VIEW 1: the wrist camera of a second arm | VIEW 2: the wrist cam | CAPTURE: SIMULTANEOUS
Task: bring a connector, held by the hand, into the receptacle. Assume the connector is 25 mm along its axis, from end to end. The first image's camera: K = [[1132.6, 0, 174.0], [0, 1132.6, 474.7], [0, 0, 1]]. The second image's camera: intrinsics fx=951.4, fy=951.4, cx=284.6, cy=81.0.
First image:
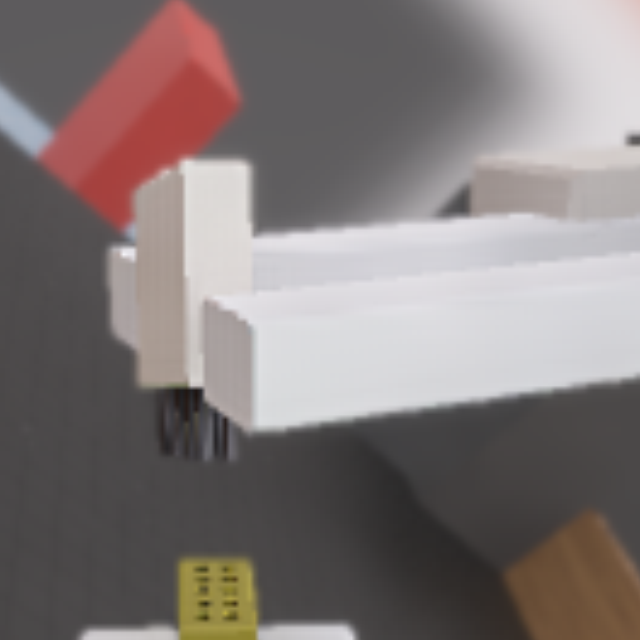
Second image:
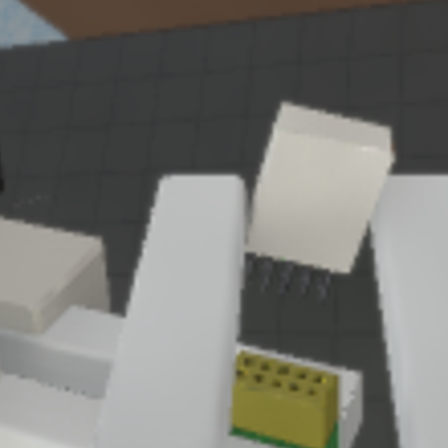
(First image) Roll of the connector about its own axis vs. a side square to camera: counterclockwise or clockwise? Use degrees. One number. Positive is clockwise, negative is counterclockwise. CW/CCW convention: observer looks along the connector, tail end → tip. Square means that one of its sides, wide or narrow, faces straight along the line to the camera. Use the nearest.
-20
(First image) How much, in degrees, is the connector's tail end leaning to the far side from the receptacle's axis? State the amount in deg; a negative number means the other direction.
16
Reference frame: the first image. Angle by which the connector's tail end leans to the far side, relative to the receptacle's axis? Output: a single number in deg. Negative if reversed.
16
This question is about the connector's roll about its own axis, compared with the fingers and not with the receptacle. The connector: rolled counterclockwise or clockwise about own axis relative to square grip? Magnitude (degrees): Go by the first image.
1° clockwise
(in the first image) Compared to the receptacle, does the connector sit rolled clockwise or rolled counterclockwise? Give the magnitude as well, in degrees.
21° counterclockwise
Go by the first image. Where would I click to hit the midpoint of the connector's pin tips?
(195, 457)
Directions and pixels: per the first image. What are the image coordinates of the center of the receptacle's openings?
(216, 590)
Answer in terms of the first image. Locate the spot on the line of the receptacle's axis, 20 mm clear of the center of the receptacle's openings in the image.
(213, 390)
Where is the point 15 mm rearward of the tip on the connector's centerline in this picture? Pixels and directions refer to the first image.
(191, 292)
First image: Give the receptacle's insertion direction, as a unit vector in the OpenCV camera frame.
[0.03, 0.93, 0.35]
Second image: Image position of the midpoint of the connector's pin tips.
(283, 285)
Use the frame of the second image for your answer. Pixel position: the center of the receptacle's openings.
(280, 376)
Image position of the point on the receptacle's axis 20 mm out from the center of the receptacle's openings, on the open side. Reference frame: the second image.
(278, 251)
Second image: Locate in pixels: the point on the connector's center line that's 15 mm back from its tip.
(314, 195)
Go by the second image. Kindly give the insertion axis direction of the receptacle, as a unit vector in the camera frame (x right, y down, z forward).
[0.01, 0.92, 0.40]
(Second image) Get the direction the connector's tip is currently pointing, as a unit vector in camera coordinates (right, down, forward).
[-0.26, 0.84, 0.48]
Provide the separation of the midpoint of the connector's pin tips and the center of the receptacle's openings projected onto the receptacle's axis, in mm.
13.7
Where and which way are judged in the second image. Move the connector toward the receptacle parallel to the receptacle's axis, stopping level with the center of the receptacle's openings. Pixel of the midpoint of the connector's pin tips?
(284, 368)
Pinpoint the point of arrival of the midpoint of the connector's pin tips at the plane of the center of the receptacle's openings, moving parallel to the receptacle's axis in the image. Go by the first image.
(198, 591)
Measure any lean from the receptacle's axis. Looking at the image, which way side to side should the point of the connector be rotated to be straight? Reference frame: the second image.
Right
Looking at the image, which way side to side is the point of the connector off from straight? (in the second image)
Left
